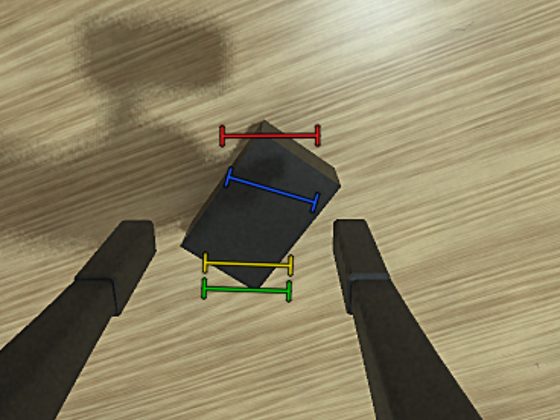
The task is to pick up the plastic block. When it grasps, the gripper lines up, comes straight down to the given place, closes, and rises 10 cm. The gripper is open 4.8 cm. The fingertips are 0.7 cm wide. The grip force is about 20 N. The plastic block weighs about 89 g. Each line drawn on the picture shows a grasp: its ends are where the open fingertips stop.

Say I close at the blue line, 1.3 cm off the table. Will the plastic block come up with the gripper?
No.
